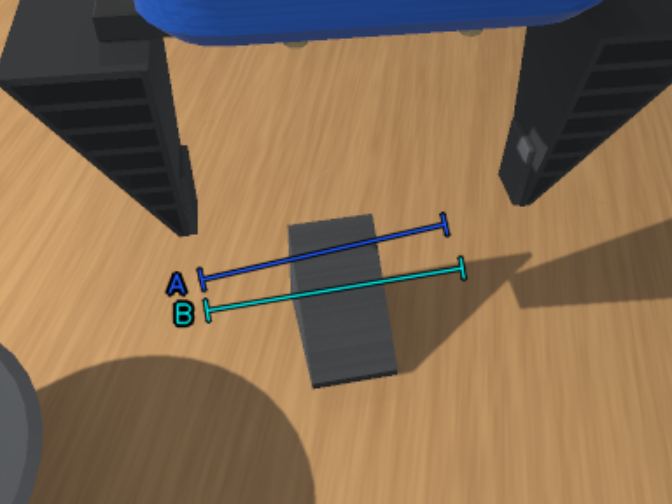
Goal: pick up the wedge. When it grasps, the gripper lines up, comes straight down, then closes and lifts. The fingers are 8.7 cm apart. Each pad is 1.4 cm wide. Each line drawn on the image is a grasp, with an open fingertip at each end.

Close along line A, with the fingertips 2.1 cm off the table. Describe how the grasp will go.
It's held firmly, and lifts cleanly.
